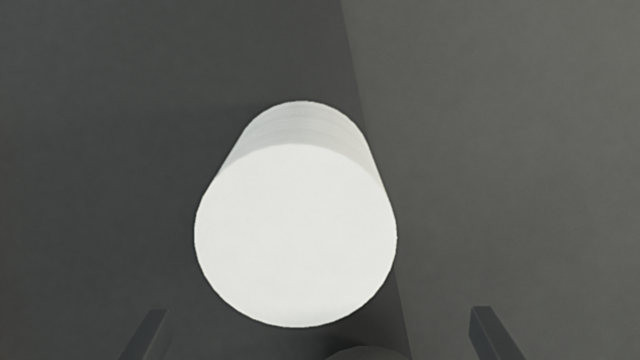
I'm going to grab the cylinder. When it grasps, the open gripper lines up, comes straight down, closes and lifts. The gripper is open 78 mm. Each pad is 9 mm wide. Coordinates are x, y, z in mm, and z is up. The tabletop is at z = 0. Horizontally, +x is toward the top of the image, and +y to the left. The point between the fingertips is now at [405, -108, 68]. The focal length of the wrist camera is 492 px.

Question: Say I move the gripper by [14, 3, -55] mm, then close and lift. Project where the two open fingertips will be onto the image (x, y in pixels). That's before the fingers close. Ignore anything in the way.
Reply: [202, 198] and [421, 196]

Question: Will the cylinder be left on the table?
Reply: No
